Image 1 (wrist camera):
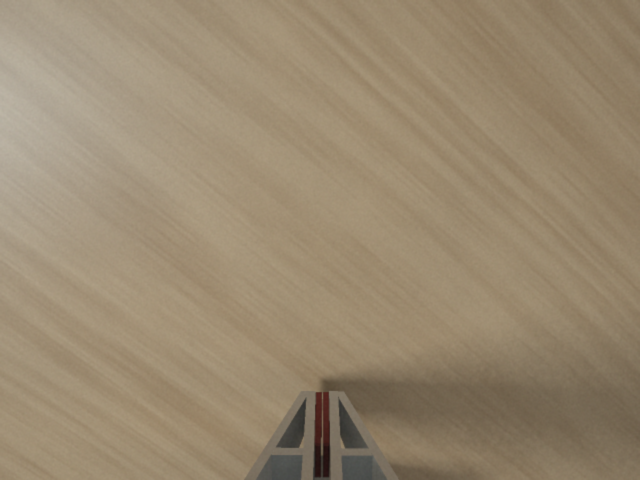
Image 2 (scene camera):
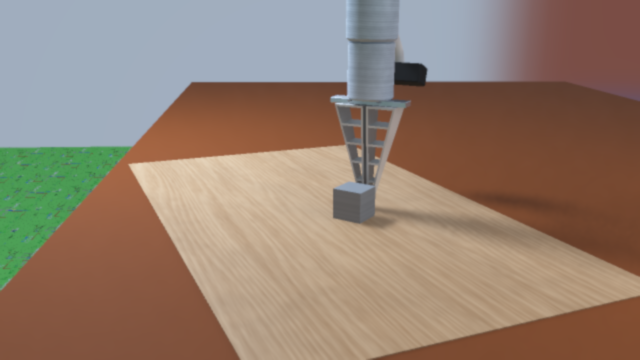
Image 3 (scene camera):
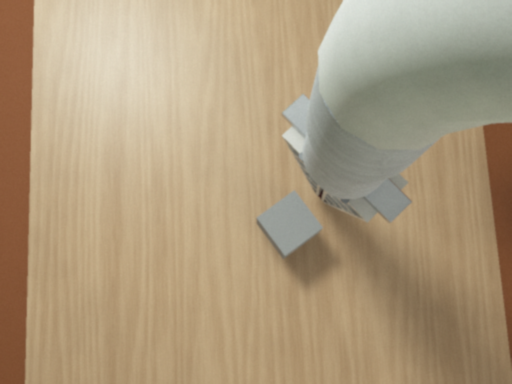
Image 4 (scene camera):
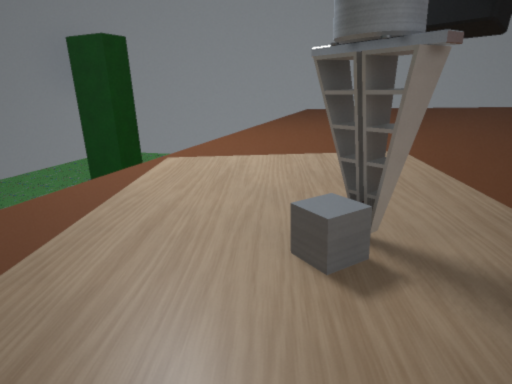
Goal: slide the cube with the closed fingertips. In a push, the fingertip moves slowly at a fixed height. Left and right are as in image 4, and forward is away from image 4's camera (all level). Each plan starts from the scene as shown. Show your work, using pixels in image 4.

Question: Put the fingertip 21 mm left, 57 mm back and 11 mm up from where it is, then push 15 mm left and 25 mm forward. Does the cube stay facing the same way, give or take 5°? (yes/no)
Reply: Center of mass: (329, 230)
Path: (358, 254) to (321, 236)
Looking along the push, its line passes 10 mm left of the center of mass.
Pushing on the left turns it clockwise.
Answer: no

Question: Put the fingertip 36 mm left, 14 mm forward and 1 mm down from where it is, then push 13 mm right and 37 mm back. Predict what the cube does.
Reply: Center of mass: (329, 230)
Path: (310, 225) to (340, 247)
Looking along the push, its line passes 7 mm left of the center of mass.
Pushing on the left turns it clockwise.
Answer: It slides, and turns clockwise by about 35° (seen from above).

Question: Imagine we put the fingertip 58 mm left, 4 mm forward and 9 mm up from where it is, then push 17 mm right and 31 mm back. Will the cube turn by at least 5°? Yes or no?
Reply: Center of mass: (329, 230)
Path: (280, 218) to (312, 236)
Looking along the push, its line passes 12 mm right of the center of mass.
Pushing on the right turns it counterclockwise.
Answer: Yes
